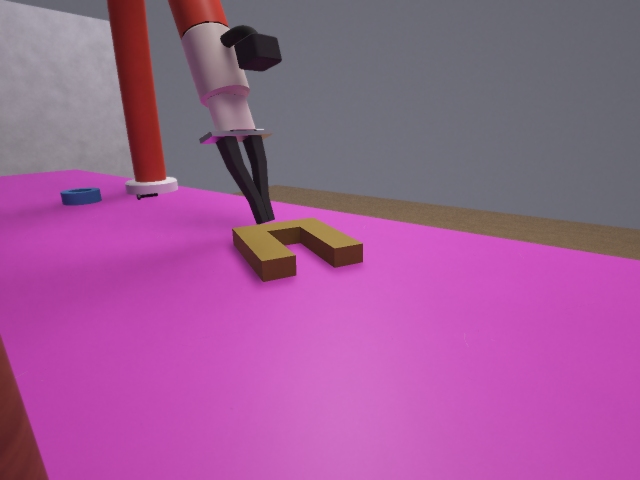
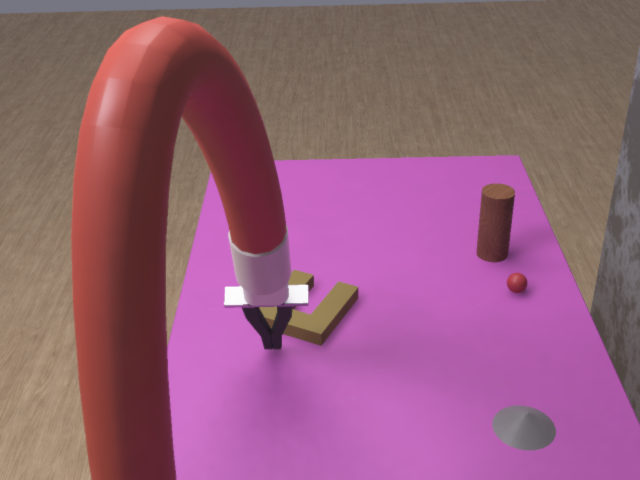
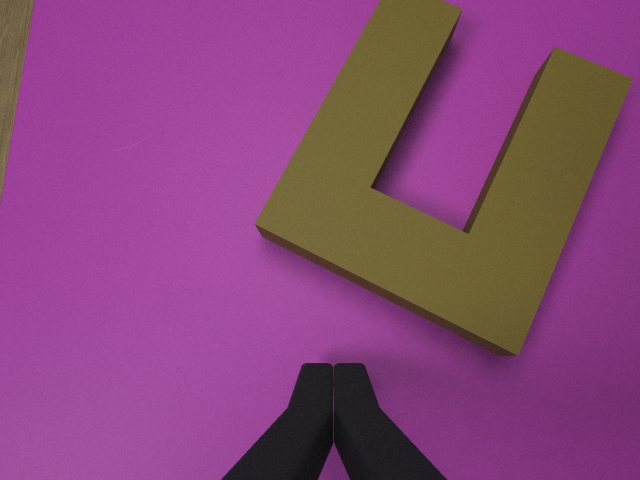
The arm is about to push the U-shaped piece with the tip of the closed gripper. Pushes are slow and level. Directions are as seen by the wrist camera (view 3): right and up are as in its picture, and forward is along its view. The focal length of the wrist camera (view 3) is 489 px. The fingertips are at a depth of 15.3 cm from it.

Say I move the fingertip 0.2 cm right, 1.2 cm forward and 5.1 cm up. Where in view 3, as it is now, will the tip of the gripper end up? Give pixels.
(338, 220)

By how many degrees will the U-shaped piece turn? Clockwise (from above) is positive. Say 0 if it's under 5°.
13
